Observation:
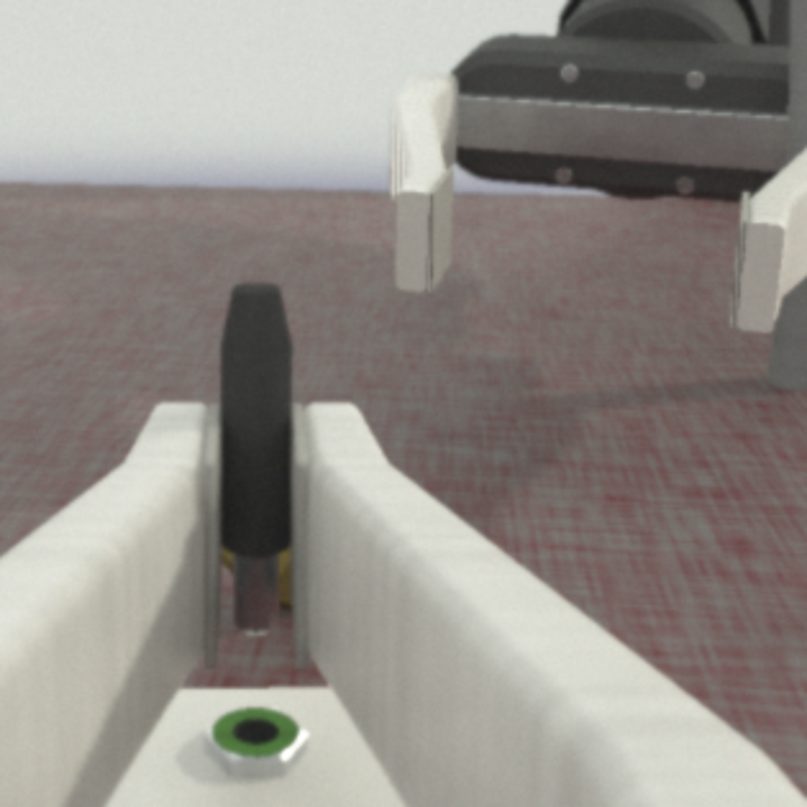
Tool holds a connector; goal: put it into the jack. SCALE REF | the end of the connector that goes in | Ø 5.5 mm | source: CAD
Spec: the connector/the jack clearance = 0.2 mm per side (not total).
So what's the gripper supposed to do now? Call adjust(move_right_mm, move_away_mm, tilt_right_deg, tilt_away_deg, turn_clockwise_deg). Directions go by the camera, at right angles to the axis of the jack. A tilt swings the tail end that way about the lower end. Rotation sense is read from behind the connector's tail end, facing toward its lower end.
adjust(0.0, -0.1, 0, 0, 0)
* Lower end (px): (256, 627)
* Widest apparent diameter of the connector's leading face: 31 px
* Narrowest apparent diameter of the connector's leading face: 15 px
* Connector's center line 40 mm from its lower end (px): (256, 306)
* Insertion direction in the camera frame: [0.00, 0.99, 0.17]
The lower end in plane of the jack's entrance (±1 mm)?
No
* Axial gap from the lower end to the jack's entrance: 13.7 mm
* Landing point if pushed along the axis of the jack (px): (255, 731)
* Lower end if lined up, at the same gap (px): (255, 627)
